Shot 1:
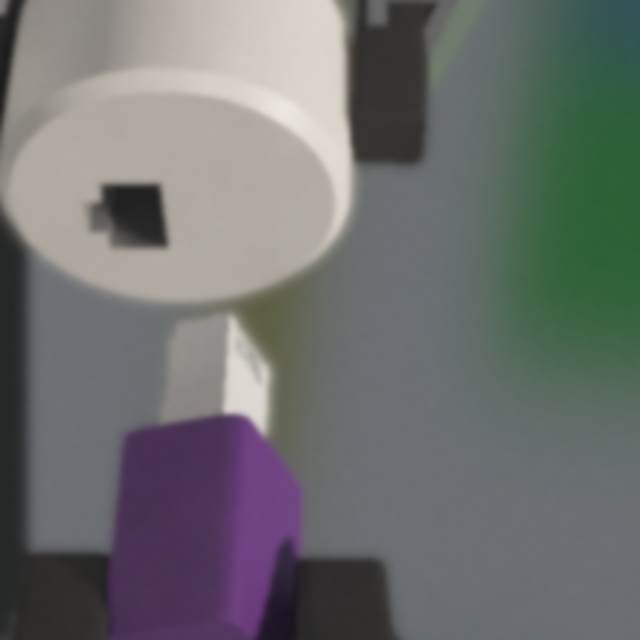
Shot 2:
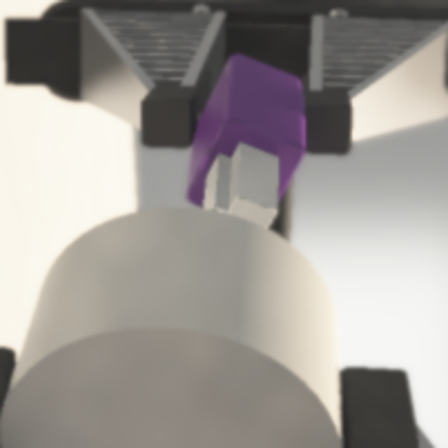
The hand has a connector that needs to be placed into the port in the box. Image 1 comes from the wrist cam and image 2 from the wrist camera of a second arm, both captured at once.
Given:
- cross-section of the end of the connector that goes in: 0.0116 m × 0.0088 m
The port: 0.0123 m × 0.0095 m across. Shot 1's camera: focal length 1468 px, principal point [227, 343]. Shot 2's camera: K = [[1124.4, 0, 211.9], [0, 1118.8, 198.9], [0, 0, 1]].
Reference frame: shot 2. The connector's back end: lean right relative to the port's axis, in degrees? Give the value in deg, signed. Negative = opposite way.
-1.1
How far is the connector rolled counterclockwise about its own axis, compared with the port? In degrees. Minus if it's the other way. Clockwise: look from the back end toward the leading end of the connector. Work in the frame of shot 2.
19.6
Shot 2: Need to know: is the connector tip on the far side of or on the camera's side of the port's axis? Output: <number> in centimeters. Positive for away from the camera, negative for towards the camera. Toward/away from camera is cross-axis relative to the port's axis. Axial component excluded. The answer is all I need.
-0.20
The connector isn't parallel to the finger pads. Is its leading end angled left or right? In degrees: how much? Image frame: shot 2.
Right, 2.3°
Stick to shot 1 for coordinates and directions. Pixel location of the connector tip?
[222, 344]
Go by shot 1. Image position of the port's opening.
[134, 217]
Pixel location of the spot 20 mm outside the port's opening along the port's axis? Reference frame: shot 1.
[122, 357]
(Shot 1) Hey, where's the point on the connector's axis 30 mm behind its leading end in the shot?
[206, 590]
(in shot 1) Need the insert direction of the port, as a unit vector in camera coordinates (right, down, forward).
[0.03, -0.82, 0.57]
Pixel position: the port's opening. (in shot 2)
[154, 307]
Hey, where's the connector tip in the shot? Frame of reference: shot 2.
[241, 232]
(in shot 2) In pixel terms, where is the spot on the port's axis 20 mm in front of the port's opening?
[169, 222]
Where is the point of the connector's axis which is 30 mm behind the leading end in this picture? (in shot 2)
[247, 128]
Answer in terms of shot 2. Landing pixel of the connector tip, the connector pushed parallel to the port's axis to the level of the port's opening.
[234, 306]
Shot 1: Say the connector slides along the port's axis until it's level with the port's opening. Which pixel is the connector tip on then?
[227, 224]
